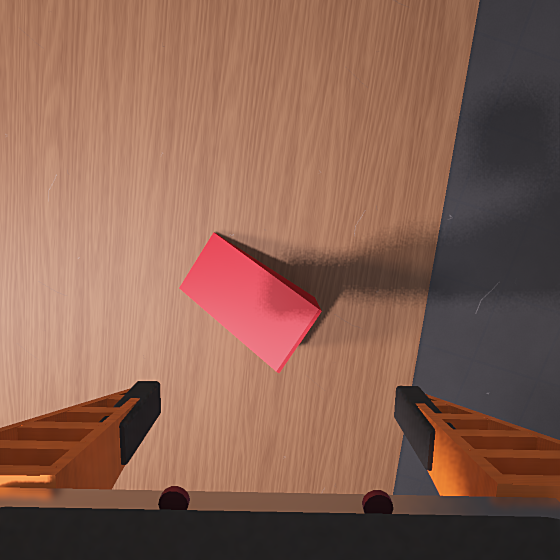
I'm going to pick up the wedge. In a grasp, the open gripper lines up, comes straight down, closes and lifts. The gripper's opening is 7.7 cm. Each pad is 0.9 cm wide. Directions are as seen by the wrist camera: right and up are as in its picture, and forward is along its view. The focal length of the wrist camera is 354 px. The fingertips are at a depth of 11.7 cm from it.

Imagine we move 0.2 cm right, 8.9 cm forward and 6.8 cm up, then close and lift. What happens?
The fingers miss it, and close on air.
